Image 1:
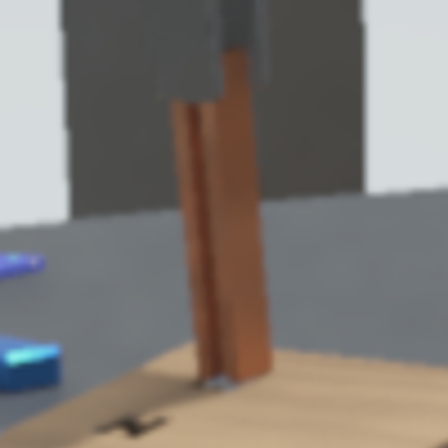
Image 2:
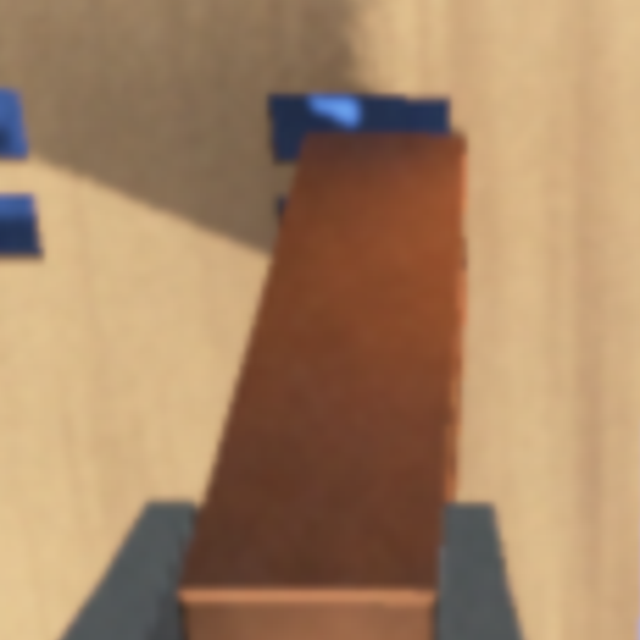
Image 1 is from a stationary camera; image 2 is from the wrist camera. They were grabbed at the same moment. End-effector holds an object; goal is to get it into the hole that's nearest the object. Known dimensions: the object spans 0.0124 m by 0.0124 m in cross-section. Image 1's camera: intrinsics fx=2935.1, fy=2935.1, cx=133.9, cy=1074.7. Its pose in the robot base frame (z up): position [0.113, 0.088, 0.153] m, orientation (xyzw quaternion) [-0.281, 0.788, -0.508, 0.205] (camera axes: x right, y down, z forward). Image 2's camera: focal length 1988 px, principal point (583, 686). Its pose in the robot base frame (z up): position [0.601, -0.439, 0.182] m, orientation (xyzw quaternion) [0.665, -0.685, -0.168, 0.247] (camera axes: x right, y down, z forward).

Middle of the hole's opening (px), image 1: (224, 380)
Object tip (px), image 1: (236, 376)
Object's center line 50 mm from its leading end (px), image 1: (215, 152)
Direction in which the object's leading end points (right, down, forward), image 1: [0.11, 0.89, 0.45]
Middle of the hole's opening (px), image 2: (363, 183)
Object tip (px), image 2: (389, 208)
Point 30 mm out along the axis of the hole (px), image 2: (310, 339)
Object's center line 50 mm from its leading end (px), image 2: (344, 500)
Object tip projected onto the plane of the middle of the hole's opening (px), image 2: (390, 205)
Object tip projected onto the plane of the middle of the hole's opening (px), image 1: (236, 378)
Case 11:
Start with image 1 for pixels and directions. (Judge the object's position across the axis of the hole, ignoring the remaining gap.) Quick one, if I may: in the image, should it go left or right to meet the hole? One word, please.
left
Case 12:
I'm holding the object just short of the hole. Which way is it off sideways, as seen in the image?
Right.
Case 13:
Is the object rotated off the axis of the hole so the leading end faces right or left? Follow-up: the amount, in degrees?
Left, 1°
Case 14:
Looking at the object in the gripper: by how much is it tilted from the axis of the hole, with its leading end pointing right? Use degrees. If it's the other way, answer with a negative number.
-1
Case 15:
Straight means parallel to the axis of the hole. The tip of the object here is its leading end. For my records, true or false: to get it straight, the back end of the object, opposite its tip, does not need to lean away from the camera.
True
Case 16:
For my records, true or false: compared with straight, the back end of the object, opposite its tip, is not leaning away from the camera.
False
